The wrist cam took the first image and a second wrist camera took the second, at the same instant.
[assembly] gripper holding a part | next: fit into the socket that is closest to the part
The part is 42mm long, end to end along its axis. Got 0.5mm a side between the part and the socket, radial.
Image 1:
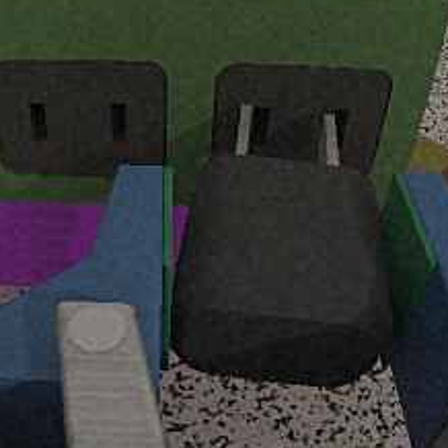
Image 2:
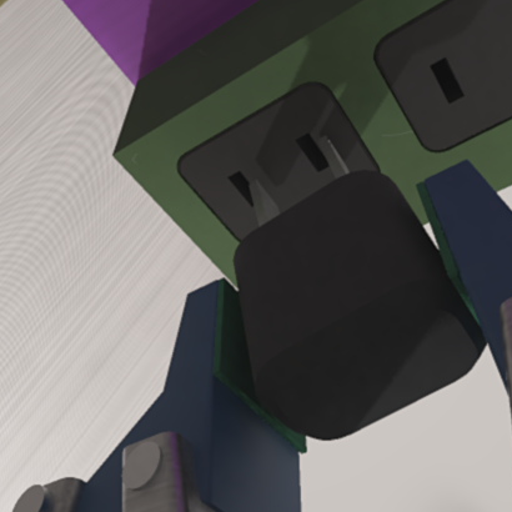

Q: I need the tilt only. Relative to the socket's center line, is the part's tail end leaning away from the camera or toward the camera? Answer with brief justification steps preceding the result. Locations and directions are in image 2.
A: Tip at (296, 173)
30 mm back along its center line: (345, 298)
If it were straight, that would be at (310, 314)
The difference has a component of 11.5 px toward the camera
At about 5.83 px/mm, that's 11.5 / 5.83 = 2.0 mm
Its tail end leans asin(2.0 / 30) = 4° that way, so its tip points away from the camera
=> Toward
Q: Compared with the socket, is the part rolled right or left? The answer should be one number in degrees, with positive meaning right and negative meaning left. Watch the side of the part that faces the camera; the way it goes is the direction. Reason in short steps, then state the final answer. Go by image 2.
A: Across its tip, its midline runs from (259, 197) to (334, 148)
Matched to the socket, that would run from (259, 197) to (334, 148)
So it's rolled about 0°
=> 0
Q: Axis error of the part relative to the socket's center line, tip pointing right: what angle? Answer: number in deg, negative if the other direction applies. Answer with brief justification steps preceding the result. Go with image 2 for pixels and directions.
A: Tip at (296, 173)
30 mm back along its center line: (345, 298)
If it were straight, that would be at (310, 314)
The difference has a component of 35.6 px right
At about 8.49 px/mm, that's 35.6 / 8.49 = 4.2 mm
Its tail end leans asin(4.2 / 30) = 8° that way, so its tip points left
=> -8
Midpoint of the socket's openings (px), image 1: (299, 127)
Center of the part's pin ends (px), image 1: (285, 125)
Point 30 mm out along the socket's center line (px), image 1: (335, 268)
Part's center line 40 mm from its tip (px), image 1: (276, 333)
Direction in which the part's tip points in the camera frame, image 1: [0.17, -0.61, 0.78]
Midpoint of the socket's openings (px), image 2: (278, 171)
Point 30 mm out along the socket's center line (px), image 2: (287, 309)
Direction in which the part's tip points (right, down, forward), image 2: [-0.11, -0.55, 0.83]
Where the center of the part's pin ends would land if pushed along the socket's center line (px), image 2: (295, 169)
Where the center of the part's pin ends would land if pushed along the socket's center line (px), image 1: (284, 121)
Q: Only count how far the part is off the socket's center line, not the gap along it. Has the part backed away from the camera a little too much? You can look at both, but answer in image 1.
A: No
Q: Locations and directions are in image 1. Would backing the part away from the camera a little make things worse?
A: No
